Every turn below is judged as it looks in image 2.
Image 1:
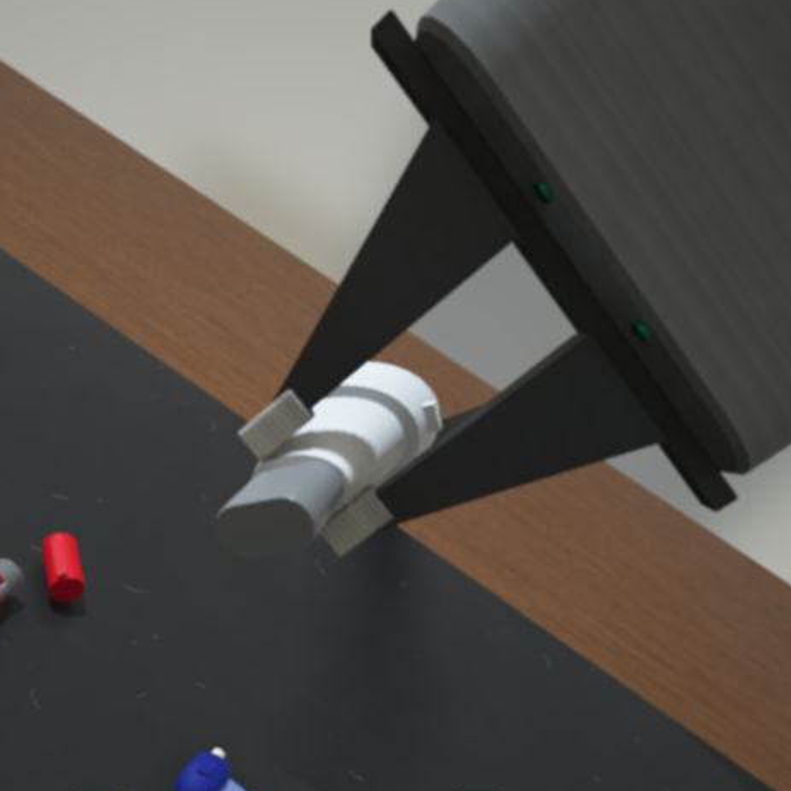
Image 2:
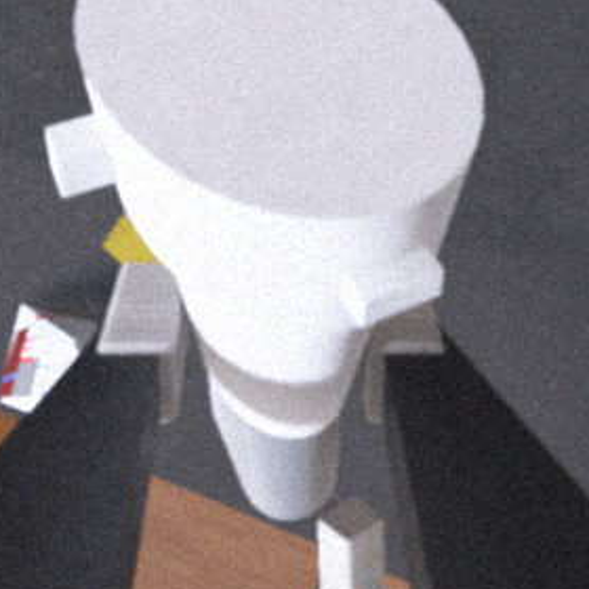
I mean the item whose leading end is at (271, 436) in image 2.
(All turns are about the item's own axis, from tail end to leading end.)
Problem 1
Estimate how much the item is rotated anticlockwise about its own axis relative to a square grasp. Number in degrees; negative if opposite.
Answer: 24

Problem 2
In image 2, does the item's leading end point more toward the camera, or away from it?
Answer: Away

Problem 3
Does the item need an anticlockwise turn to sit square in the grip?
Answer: No
